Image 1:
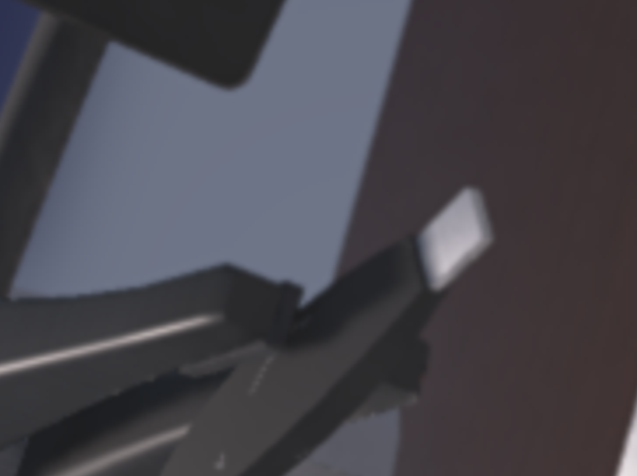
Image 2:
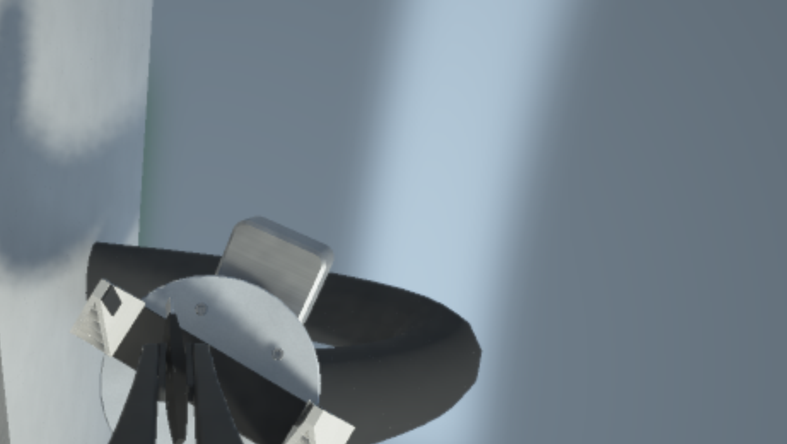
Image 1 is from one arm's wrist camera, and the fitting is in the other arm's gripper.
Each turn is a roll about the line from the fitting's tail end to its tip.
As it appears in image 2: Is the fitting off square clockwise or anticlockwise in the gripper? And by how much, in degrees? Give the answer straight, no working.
18 deg clockwise
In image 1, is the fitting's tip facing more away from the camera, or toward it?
toward
